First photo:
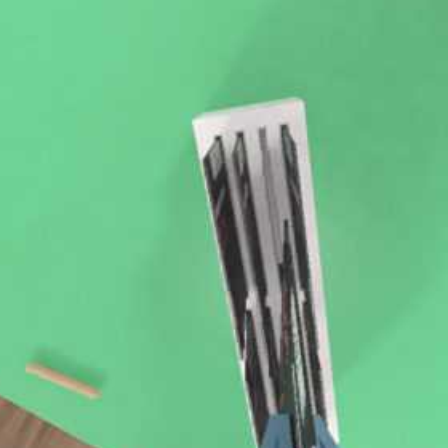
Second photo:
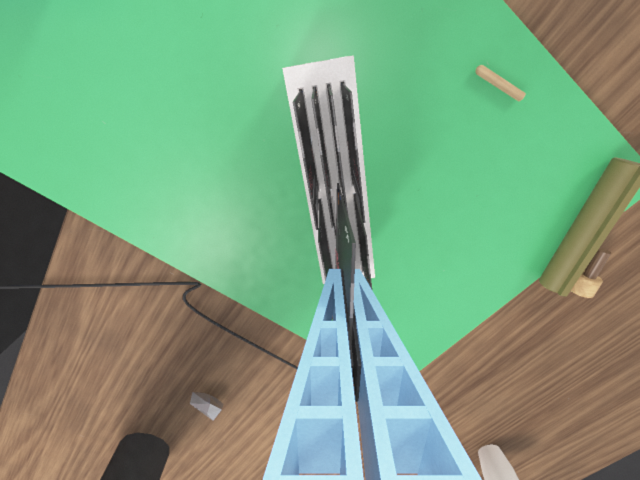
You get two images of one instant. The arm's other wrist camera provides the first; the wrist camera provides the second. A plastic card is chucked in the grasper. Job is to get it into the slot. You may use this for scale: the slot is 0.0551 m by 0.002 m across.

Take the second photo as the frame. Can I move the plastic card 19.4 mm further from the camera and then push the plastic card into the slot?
No. Tilt the plastic card's back end 9° further from the camera, pivoting on its tip. Twist it 9° anticlockwise, as seen from its back end. Then make that move, and guide it straight in.
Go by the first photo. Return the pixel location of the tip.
[282, 304]
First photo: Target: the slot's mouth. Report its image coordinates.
[273, 215]
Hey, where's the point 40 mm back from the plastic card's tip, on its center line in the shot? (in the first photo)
[290, 388]
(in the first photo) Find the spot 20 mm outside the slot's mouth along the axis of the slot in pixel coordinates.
[275, 230]
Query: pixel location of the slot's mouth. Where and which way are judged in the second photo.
[337, 238]
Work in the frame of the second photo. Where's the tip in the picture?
[336, 235]
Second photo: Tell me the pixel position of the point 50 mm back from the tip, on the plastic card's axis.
[342, 278]
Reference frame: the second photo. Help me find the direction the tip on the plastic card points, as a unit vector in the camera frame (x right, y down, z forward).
[0.00, -0.33, 0.94]
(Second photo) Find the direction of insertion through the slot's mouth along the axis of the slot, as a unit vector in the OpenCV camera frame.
[0.00, -0.47, 0.88]
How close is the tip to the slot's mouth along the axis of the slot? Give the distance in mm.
33.0 mm
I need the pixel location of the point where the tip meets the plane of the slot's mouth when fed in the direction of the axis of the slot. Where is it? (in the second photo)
[334, 210]
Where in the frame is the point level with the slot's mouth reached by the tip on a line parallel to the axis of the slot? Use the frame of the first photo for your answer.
[278, 270]
